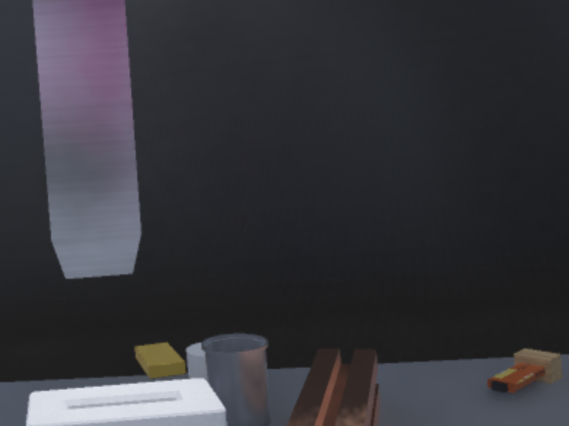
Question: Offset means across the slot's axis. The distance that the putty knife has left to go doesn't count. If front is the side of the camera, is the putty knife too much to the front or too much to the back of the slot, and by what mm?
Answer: Too much to the back, 13 mm.
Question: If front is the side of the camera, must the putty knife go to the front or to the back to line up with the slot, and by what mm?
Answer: To the front, 13 mm.
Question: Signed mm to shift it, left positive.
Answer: -3 mm
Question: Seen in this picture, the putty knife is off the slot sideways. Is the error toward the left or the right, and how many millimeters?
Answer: Toward the left, 3 mm
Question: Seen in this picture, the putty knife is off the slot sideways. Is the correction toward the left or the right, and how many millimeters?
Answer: Toward the right, 3 mm
